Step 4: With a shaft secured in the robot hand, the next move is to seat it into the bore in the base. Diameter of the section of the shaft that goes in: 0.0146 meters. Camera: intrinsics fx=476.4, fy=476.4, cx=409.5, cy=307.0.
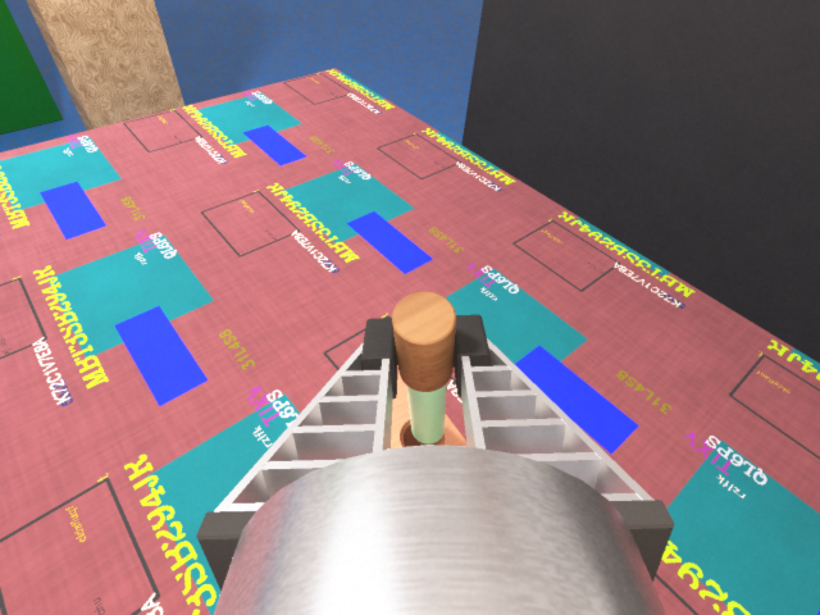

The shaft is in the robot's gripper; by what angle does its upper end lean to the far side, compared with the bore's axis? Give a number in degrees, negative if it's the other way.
-7.5

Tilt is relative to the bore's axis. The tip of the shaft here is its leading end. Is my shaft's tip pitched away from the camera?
Yes.

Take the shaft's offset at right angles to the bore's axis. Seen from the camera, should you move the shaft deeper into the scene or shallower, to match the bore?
Shallower

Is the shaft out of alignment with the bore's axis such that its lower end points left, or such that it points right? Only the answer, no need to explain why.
right

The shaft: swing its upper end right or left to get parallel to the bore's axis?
right

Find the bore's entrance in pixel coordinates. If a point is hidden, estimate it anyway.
(422, 436)

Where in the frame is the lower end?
(428, 428)

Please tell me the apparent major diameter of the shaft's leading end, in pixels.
28 px

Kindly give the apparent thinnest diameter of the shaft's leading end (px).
26 px

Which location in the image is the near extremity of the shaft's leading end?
(426, 442)

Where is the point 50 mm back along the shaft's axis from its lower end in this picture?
(426, 375)

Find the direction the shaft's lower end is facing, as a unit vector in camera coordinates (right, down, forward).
[0.05, 0.58, 0.81]

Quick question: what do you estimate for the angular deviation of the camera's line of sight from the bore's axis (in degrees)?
27.6°

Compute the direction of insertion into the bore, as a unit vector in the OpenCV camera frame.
[-0.06, 0.67, 0.74]

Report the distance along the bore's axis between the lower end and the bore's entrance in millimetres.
2.6 mm

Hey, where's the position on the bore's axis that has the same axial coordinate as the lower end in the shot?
(422, 434)

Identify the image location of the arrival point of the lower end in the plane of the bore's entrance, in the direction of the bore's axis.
(427, 431)
